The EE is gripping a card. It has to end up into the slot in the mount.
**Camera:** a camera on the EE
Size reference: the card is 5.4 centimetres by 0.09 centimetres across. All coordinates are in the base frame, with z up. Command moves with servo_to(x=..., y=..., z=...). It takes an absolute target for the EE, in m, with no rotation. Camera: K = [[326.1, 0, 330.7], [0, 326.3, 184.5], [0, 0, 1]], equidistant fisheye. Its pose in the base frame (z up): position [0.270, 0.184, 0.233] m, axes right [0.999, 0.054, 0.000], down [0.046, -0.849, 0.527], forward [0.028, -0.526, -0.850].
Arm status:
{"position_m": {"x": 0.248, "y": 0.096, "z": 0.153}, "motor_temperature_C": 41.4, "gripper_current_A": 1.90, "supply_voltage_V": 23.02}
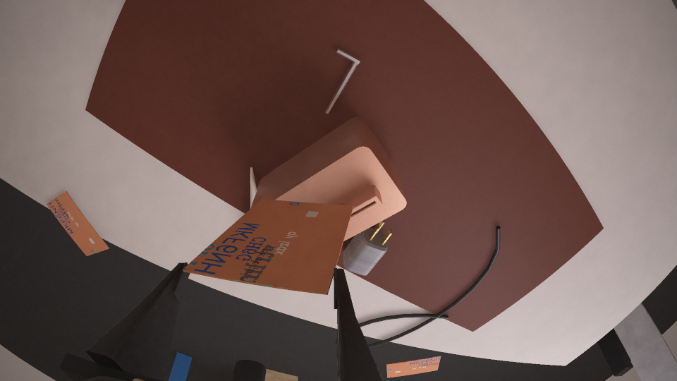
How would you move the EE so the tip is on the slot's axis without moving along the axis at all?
servo_to(x=0.269, y=0.072, z=0.153)
